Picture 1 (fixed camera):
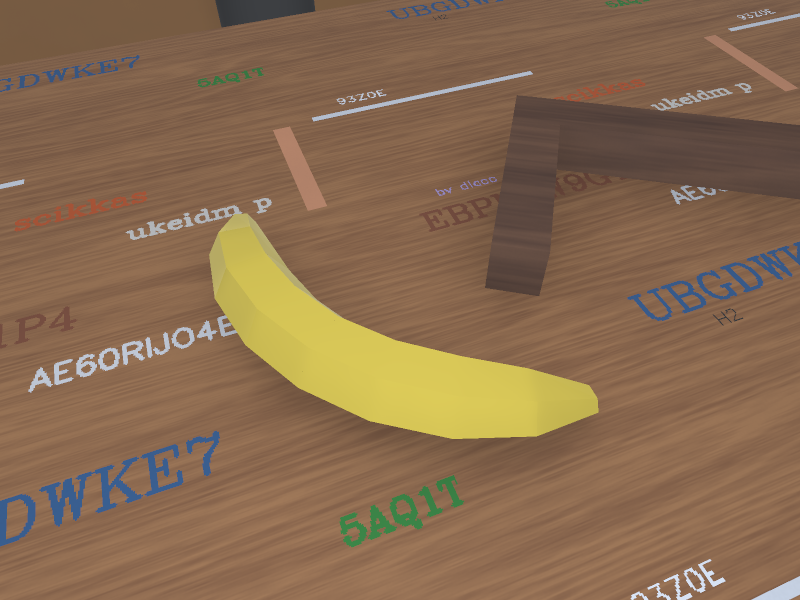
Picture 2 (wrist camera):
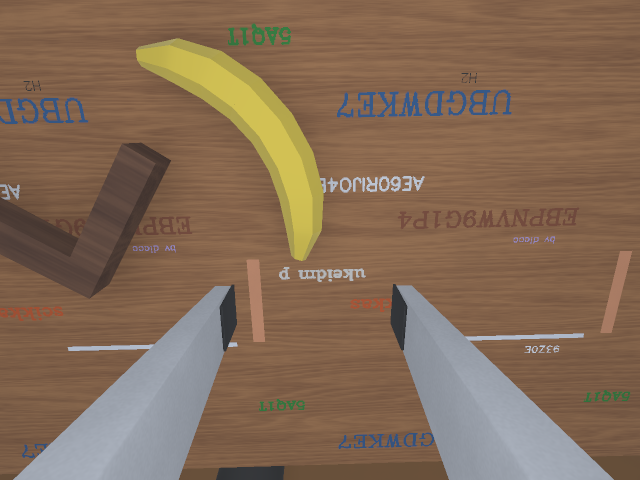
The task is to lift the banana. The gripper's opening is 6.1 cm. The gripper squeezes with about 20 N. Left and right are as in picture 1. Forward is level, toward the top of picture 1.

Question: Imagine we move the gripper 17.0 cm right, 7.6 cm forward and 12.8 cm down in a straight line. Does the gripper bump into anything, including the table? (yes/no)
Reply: yes
